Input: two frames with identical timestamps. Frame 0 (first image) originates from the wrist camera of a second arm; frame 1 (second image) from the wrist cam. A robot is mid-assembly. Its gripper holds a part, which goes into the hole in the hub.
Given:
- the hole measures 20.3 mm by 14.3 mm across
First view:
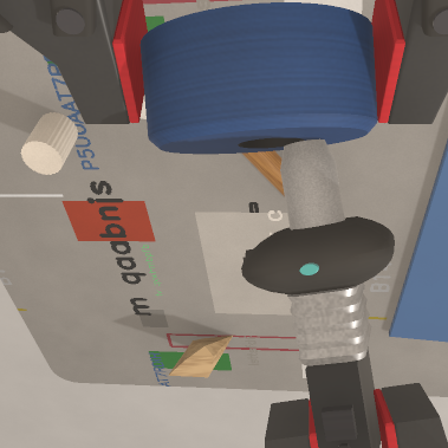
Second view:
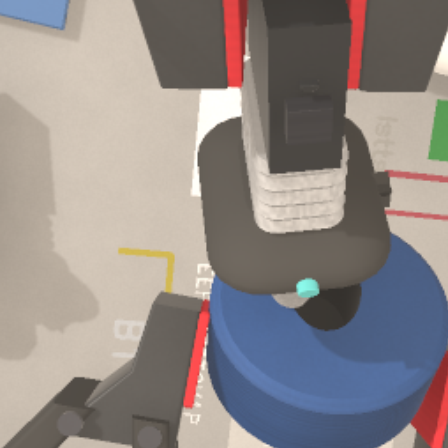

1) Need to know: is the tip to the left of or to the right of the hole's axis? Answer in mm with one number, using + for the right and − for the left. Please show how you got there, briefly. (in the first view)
Tip at [304, 143], hole at [271, 143]
Gap along the axis ≈ 0.6 mm
Pushed straight in, it lands at [304, 140]
Its miss has a component of 33.0 px to the right
Scale that way ≈ 4.7 px/mm
Offset = 33.0 / 4.7 = 7.0 mm
Answer: 7.0
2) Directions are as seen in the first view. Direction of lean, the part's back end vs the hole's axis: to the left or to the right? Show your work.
Tip at [304, 143]
50 mm back along its center line: [341, 370]
If it were straight, that would be at [319, 372]
The difference has a component of 22.7 px to the right
At about 4.56 px/mm, that's 22.7 / 4.56 = 5.0 mm
Its back end leans asin(5.0 / 50) = 6° that way, so its tip points to the left
Answer: right
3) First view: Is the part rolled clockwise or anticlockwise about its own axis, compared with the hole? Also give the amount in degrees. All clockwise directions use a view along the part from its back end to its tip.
8° anticlockwise
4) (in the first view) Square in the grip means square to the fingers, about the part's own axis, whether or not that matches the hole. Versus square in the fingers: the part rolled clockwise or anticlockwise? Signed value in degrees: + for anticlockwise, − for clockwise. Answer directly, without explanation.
8
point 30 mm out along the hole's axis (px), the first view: [280, 282]
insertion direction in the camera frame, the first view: [-0.07, -0.99, -0.08]
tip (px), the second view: [289, 280]
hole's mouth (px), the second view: [325, 286]
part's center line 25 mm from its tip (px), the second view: [290, 192]
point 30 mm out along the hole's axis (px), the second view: [350, 181]
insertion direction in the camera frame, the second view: [-0.10, 0.58, 0.81]
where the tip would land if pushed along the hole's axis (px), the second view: [289, 282]
